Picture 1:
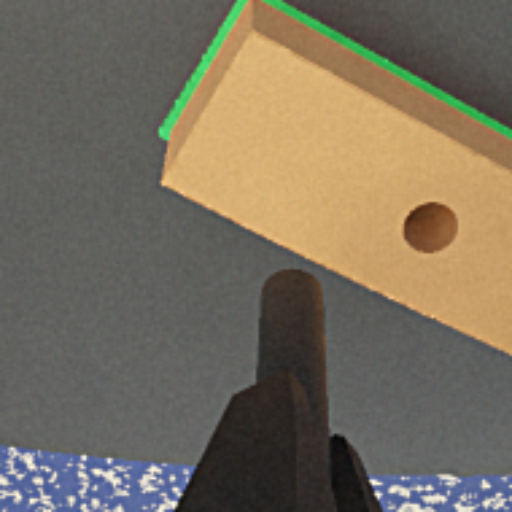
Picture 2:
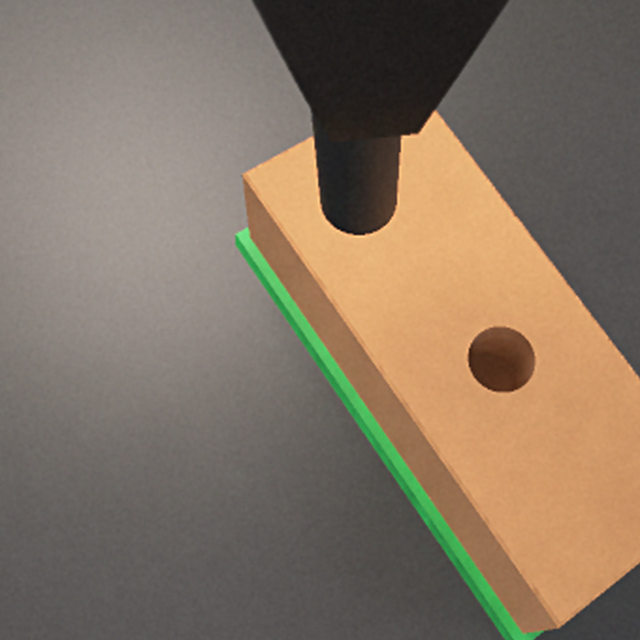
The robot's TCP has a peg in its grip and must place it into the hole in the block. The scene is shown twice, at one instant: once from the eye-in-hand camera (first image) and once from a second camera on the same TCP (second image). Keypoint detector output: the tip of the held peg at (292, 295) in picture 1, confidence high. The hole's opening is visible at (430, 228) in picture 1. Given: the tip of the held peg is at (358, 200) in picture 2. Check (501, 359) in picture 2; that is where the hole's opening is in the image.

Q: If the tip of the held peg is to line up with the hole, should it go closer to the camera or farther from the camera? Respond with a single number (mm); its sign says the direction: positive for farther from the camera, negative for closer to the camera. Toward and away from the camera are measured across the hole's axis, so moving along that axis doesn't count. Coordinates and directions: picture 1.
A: 8.4

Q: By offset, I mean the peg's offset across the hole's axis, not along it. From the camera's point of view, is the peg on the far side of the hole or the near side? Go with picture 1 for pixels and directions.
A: The near side

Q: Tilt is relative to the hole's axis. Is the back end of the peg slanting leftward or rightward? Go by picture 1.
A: It slants leftward.

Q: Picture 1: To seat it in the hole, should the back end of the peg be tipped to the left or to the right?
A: right

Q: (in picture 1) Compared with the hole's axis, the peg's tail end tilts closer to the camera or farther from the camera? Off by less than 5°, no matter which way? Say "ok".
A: ok
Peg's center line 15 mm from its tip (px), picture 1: (291, 347)
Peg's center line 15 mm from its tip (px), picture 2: (357, 148)
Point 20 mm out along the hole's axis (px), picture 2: (527, 319)
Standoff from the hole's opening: 27.6 mm
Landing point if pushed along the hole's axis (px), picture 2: (349, 273)
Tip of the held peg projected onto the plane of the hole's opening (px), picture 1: (285, 221)

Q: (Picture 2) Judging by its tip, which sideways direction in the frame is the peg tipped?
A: Right

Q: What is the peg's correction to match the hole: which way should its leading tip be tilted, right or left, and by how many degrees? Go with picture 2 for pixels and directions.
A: Left, 3 degrees
